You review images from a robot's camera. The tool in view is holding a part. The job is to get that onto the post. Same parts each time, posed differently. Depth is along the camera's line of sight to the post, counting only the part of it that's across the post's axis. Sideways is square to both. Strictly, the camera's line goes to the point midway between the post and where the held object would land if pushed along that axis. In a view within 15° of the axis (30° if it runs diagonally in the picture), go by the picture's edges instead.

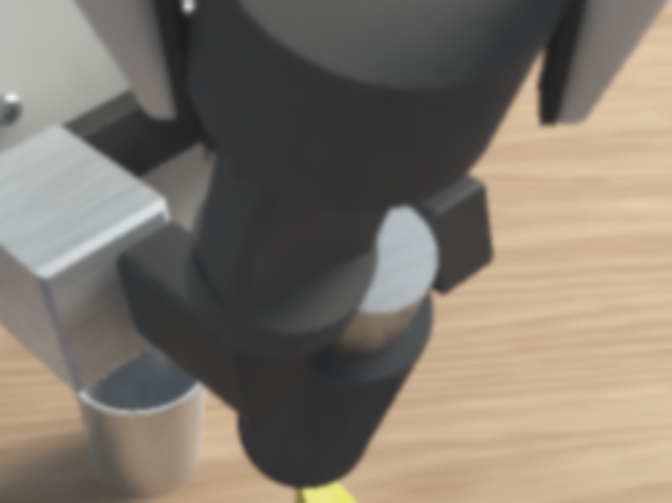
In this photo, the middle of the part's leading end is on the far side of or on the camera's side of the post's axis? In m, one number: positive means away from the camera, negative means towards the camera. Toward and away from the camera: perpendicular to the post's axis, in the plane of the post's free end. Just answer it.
-0.0082

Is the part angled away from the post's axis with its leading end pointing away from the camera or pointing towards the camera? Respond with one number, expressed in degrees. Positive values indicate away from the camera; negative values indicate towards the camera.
-3

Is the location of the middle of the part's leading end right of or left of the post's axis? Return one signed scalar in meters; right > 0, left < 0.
-0.0109

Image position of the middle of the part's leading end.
(275, 273)

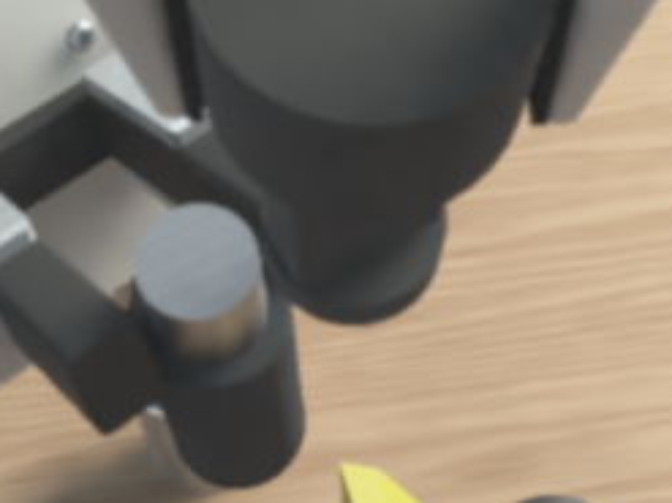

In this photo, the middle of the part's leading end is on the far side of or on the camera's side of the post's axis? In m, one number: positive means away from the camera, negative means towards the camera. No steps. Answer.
-0.0031

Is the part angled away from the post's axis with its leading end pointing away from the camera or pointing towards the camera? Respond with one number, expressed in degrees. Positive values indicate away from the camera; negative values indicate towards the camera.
+3

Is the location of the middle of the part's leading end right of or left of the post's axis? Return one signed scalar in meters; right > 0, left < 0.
+0.0199

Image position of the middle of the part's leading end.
(352, 240)

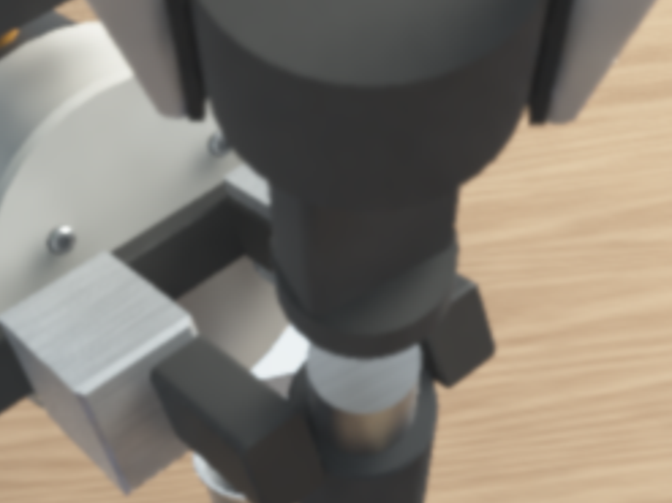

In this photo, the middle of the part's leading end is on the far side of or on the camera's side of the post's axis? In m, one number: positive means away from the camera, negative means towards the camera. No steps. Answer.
0.0000

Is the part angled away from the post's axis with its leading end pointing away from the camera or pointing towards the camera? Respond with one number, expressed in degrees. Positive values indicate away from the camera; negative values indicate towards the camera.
0

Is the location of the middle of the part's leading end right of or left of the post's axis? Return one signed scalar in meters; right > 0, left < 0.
0.0000

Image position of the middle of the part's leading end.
(364, 275)

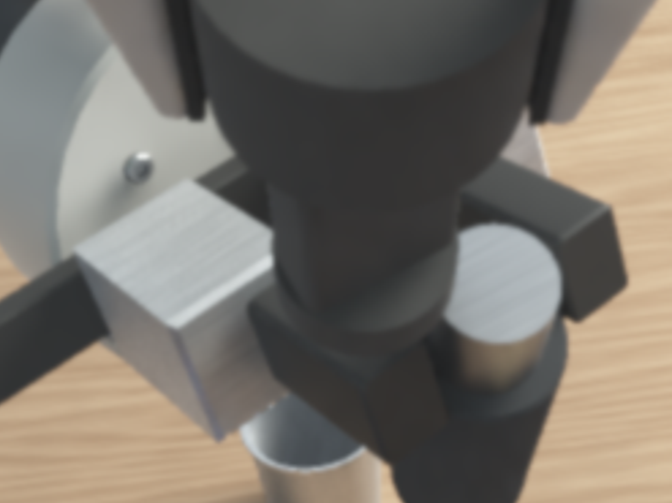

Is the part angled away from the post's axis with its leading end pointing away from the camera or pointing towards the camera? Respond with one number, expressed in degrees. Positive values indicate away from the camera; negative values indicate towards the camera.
0

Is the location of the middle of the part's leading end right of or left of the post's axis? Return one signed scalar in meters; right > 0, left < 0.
-0.0164

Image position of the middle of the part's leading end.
(364, 272)

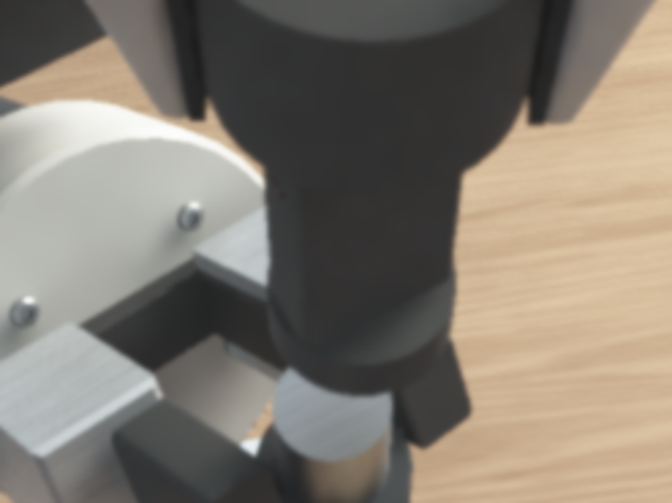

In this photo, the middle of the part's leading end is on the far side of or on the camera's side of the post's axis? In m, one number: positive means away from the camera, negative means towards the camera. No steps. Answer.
+0.0002

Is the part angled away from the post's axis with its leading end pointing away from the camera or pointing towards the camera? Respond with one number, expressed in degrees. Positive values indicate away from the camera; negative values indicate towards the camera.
0

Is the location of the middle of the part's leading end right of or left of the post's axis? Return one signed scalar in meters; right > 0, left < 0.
+0.0038

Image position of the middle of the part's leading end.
(360, 314)

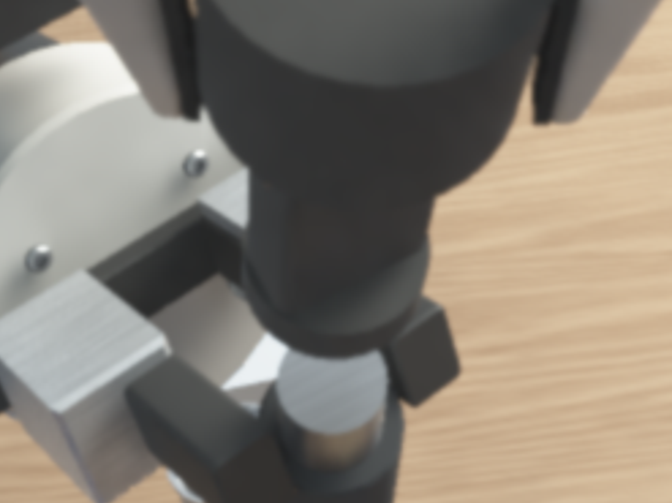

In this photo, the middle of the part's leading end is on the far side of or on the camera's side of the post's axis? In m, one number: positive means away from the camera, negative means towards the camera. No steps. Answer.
+0.0003

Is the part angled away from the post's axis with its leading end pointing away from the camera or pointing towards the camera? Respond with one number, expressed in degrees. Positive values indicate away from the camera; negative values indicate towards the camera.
0

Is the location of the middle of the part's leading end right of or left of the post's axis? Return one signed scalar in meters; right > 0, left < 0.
0.0000

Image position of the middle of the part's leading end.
(333, 275)

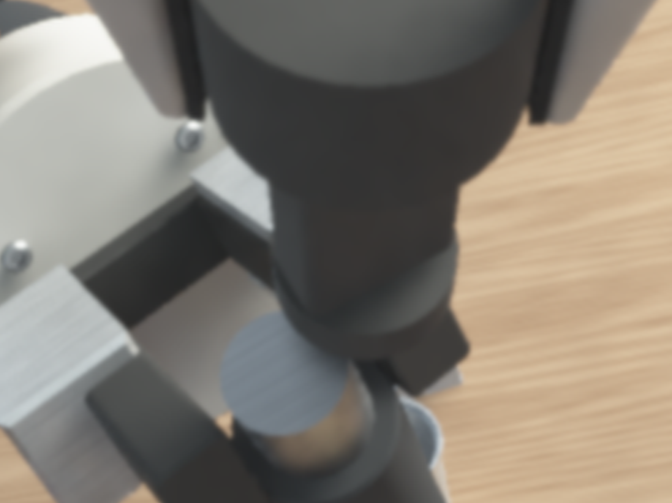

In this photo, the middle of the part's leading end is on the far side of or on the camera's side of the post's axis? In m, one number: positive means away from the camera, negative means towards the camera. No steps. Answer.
+0.0055

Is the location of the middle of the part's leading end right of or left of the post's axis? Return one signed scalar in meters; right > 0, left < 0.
+0.0141

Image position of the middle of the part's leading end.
(364, 275)

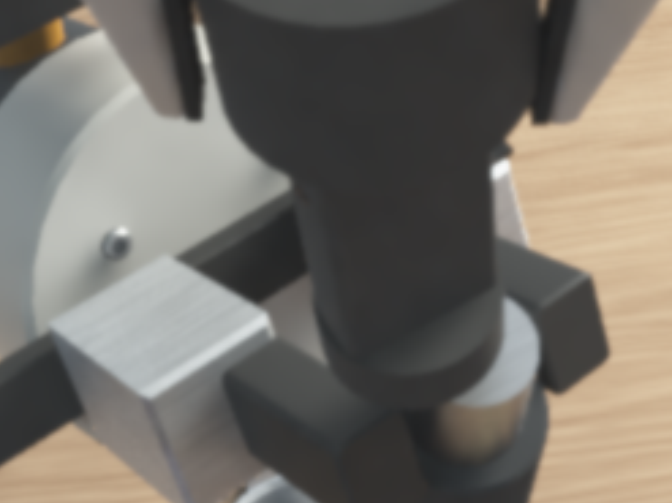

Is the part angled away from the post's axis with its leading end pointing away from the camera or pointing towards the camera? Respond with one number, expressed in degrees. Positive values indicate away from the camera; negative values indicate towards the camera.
-4

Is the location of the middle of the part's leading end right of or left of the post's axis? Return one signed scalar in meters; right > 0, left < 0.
-0.0077

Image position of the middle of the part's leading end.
(412, 328)
